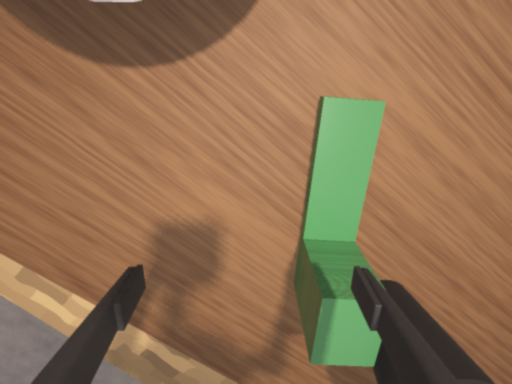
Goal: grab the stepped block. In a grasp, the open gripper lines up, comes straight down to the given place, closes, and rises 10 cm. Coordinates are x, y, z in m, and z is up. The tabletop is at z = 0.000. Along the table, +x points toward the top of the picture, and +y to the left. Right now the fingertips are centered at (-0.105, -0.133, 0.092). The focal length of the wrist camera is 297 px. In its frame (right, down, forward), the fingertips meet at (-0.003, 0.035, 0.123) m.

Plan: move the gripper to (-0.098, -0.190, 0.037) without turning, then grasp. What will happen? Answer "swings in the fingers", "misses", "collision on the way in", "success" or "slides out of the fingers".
misses

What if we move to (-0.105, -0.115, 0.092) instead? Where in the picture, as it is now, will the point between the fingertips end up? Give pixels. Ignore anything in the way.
(204, 276)

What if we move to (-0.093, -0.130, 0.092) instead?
(240, 253)
